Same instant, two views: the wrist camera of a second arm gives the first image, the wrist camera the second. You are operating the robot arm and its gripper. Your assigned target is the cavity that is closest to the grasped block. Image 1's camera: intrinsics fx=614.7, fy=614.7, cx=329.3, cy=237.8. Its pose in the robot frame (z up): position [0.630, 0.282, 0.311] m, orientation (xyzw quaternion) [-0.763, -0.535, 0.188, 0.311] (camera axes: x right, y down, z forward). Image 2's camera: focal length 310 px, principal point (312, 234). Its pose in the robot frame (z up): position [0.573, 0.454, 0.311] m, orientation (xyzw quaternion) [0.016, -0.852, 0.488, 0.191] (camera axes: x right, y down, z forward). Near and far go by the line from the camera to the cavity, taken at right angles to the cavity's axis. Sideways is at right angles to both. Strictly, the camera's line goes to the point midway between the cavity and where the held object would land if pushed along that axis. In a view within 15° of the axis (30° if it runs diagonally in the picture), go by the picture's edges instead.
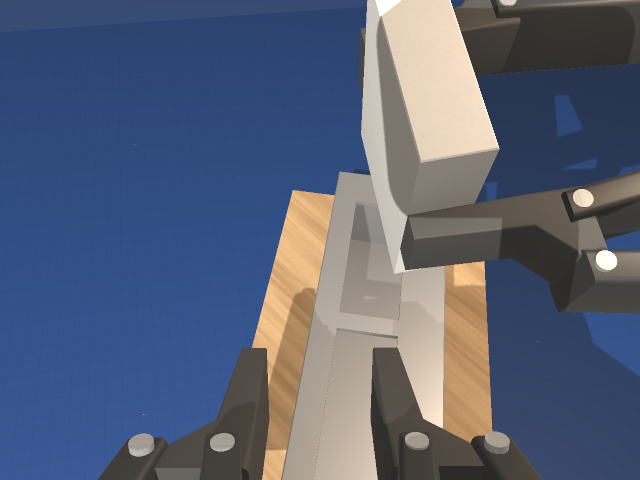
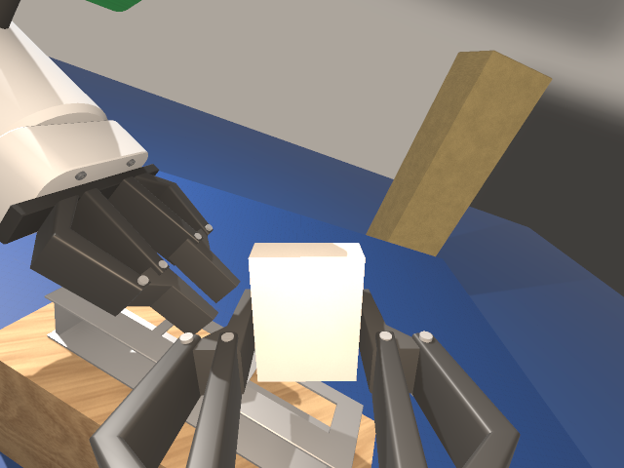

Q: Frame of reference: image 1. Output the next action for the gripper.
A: Swing the grasped block's top 21° further from the camera, pivoting on its leading end. Turn it 18° clockwise, as seen from its top. Move the grasped block 5.1 mm to the left. Then guide it straight in.
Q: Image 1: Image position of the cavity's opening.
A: (375, 255)
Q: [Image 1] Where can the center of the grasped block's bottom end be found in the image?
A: (401, 196)
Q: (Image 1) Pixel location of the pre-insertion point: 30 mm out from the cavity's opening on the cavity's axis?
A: (385, 191)
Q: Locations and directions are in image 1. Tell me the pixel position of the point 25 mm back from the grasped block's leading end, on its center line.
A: (409, 156)
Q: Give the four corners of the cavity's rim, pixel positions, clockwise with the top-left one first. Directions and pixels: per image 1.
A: (356, 200), (407, 207), (399, 320), (339, 312)
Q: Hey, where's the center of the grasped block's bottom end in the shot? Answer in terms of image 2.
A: (307, 369)
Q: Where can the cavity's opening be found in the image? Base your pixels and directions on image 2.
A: (293, 394)
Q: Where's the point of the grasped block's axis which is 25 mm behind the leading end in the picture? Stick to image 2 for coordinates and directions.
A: (307, 329)
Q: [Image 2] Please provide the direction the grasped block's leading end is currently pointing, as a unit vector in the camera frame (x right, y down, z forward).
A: [-0.01, 0.93, 0.36]
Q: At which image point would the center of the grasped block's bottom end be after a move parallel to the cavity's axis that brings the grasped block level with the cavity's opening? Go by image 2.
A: (289, 402)
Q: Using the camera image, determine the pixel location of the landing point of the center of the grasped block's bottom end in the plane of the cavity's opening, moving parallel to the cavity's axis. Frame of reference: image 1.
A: (390, 257)
